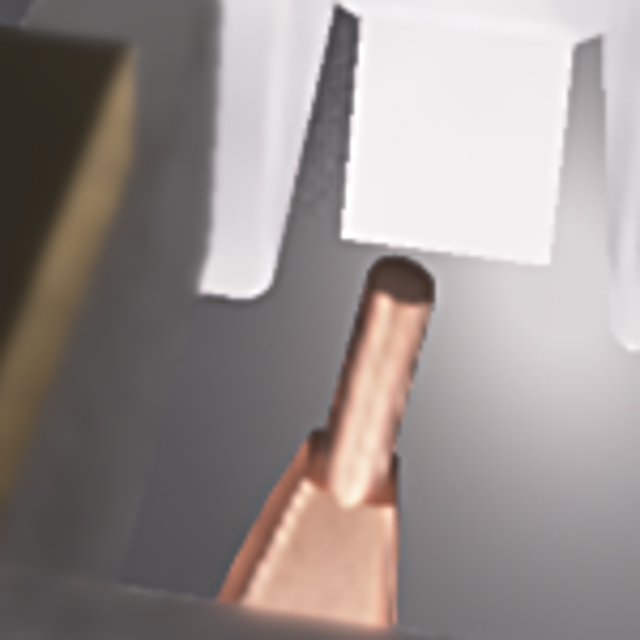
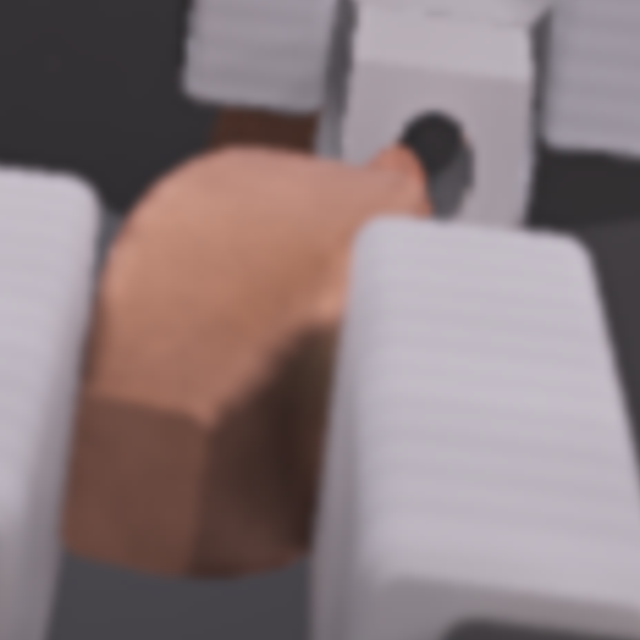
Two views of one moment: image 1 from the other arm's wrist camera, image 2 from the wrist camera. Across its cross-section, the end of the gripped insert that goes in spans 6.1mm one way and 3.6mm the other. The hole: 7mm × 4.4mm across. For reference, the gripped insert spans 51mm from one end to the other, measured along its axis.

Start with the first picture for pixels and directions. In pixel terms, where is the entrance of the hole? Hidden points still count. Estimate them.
[451, 189]

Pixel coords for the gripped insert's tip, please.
[402, 279]

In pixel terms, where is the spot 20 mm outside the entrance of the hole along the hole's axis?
[415, 549]

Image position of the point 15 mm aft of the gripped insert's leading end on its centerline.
[326, 557]

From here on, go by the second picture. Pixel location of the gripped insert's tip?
[390, 201]

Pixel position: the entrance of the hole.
[428, 175]

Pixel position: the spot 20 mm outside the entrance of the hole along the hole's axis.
[426, 309]

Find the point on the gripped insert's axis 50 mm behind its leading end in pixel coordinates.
[141, 474]

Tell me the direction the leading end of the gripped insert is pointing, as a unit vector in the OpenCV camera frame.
[0.33, -0.13, 0.94]

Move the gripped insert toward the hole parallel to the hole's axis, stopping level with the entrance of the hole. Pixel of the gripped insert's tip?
[392, 170]

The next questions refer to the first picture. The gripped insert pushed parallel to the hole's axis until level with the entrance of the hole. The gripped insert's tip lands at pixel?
[412, 184]

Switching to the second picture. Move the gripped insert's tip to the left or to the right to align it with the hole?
right

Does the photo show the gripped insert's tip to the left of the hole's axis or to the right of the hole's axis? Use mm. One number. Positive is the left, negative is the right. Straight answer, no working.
+1.9

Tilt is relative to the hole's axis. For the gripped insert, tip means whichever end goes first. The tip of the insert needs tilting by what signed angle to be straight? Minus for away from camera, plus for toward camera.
+8°

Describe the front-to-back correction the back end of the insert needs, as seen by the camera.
Leaning away from the camera

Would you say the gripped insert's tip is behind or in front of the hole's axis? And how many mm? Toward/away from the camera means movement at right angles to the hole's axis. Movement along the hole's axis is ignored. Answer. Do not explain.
in front, 0.2 mm

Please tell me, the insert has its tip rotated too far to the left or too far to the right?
Too far to the right.

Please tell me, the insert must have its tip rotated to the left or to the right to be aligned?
To the left.
